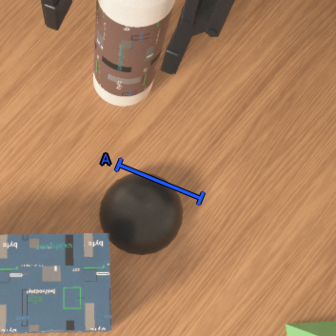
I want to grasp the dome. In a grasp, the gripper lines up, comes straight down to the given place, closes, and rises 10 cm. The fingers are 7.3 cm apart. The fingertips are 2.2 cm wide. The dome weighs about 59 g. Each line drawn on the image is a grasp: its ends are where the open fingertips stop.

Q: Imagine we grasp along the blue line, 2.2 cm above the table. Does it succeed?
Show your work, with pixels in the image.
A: Open fingertips: (118, 164) and (200, 198)
Way in: clear.
The fingers overlap it by 1.1 cm from their tips.
They meet a corner or a slope.
That's too steep for friction to hold.
Answer: No
